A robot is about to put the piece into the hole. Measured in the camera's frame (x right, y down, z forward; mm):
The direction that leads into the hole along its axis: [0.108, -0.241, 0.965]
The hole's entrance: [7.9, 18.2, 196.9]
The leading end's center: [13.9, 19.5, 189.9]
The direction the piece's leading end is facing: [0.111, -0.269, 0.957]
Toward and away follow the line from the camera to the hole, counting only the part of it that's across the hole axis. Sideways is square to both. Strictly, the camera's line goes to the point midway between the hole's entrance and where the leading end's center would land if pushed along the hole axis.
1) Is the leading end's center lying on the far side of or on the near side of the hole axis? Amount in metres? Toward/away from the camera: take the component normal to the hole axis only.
near side, 0.0013 m
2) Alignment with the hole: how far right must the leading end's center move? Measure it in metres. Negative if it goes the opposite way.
-0.0067
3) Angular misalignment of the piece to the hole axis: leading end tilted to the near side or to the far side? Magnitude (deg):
near side, 2°
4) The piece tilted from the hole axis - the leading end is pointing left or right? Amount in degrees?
0°
